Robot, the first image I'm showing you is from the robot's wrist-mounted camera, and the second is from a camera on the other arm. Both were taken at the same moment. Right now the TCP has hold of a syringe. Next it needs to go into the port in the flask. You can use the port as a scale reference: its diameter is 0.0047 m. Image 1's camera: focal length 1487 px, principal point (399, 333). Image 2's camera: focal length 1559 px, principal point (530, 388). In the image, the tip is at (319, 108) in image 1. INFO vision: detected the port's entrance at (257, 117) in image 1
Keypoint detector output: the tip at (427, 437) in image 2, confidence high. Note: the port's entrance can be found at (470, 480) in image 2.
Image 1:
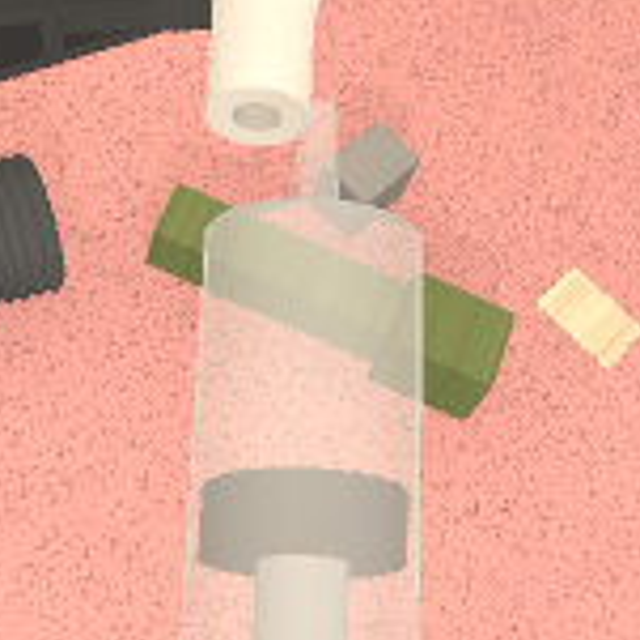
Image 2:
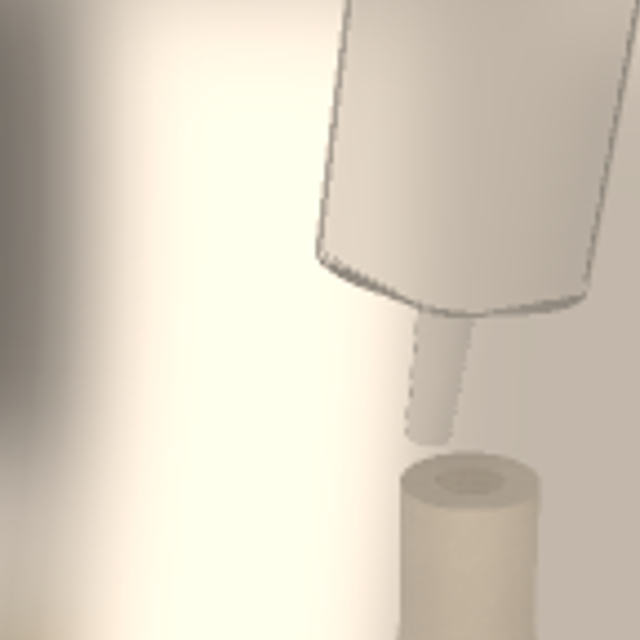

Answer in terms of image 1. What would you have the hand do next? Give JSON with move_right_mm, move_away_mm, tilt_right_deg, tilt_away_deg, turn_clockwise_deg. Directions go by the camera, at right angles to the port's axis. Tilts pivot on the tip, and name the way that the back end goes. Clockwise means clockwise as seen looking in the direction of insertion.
{"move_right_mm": -5.7, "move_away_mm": 3.3, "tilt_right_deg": -1, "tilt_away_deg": -7, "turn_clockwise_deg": 0}
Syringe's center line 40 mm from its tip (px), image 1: (303, 545)
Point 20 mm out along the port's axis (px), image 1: (244, 310)
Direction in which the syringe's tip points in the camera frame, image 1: [0.02, -0.95, 0.32]
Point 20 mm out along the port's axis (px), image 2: (477, 202)
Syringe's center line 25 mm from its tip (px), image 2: (478, 99)
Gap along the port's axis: 0.8 mm
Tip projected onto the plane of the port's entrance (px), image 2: (427, 446)
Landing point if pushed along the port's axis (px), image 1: (319, 100)
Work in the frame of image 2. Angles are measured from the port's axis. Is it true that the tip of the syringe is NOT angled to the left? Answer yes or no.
no
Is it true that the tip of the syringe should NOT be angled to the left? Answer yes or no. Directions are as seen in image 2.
yes
